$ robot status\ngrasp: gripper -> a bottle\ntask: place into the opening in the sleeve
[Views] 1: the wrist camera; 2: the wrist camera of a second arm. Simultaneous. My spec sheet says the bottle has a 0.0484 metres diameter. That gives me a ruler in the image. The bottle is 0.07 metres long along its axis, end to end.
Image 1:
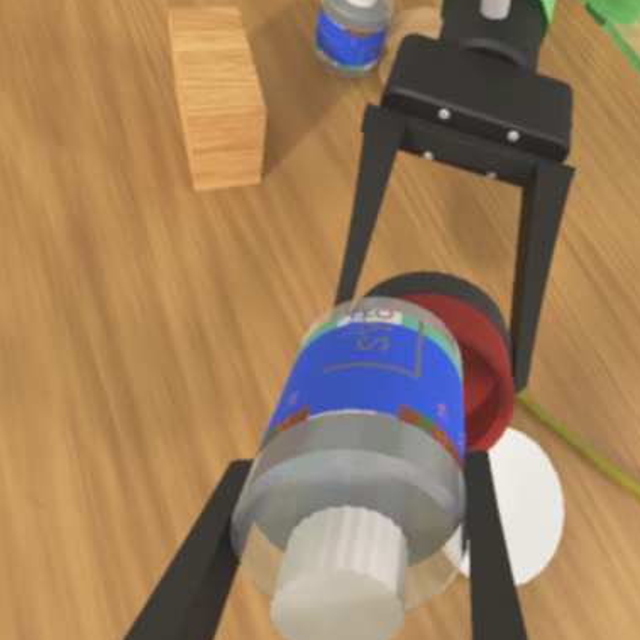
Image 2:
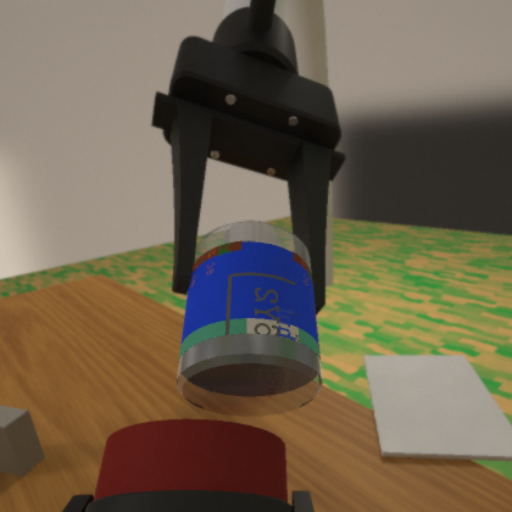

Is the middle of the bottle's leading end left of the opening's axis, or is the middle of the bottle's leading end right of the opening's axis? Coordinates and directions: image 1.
left
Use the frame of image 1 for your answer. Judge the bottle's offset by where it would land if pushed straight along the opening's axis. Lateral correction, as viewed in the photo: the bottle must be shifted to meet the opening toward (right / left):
Right
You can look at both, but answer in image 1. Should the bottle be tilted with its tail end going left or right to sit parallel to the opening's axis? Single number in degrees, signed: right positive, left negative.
0
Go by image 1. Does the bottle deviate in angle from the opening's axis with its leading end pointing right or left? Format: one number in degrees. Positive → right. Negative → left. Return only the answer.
0
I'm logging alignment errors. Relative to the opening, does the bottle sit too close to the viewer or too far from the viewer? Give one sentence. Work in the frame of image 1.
It sits too close to the viewer.
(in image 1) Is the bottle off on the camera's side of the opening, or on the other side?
the camera's side
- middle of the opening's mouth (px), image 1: (423, 404)
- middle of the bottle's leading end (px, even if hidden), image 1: (381, 363)
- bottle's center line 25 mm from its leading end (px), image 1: (370, 426)
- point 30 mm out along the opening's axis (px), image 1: (418, 480)
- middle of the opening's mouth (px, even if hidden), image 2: (198, 447)
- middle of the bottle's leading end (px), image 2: (250, 393)
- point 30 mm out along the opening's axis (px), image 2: (204, 371)
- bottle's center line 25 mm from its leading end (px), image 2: (250, 329)
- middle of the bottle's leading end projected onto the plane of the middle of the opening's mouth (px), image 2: (249, 428)
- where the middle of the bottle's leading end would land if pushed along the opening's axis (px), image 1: (385, 339)
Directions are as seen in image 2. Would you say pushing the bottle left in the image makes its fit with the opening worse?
No
